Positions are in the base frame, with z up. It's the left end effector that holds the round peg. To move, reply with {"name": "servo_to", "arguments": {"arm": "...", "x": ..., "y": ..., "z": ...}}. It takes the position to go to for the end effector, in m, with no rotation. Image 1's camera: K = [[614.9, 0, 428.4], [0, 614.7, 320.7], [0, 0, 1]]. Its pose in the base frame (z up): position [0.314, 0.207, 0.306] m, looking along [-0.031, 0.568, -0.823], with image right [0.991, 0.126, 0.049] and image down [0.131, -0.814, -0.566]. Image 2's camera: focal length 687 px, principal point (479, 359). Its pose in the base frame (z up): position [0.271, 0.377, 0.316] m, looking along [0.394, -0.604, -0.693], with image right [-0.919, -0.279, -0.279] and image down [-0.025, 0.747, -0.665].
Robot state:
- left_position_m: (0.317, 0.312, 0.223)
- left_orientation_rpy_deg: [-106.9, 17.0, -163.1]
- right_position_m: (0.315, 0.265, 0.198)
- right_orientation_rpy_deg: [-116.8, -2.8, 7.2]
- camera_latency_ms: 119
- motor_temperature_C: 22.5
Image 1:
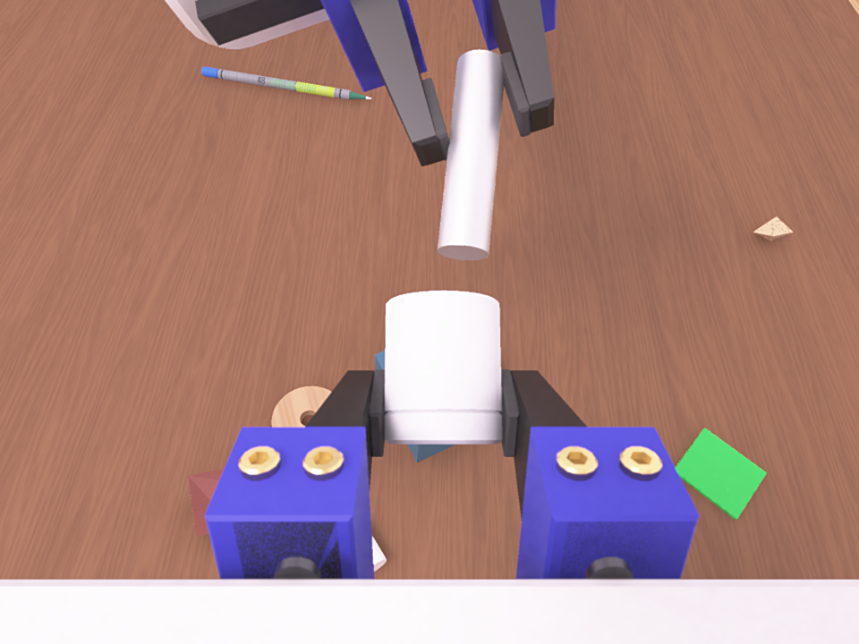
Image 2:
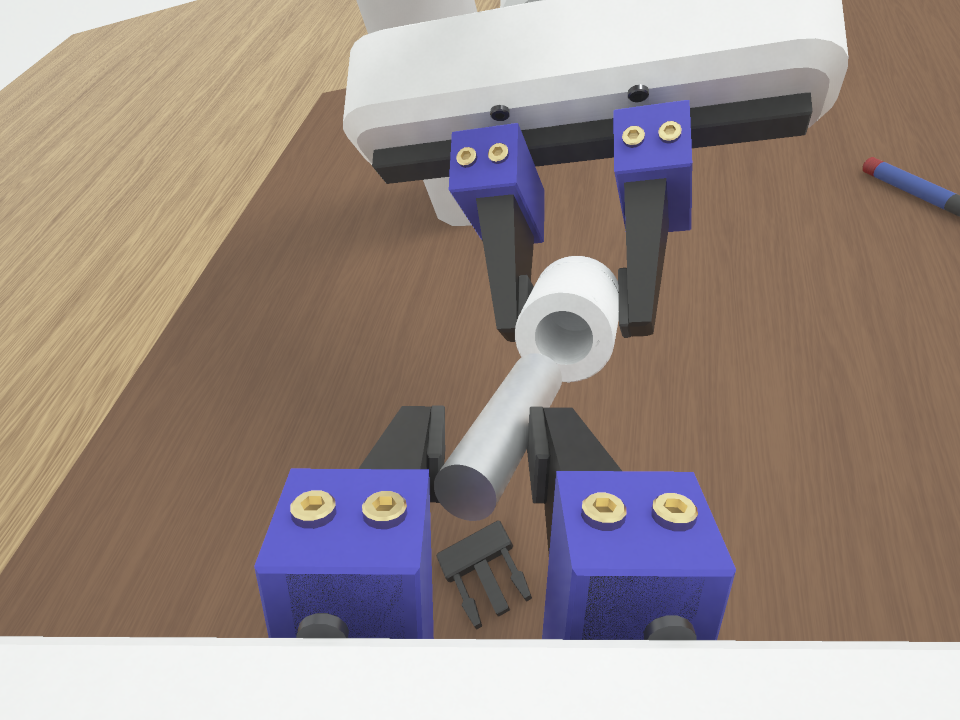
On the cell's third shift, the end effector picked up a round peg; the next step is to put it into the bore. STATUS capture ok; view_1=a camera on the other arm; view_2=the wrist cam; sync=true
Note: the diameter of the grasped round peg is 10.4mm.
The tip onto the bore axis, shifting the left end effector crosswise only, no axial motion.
{"name": "servo_to", "arguments": {"arm": "left", "x": 0.313, "y": 0.310, "z": 0.226}}
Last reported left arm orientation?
[-106.9, 17.0, -163.1]
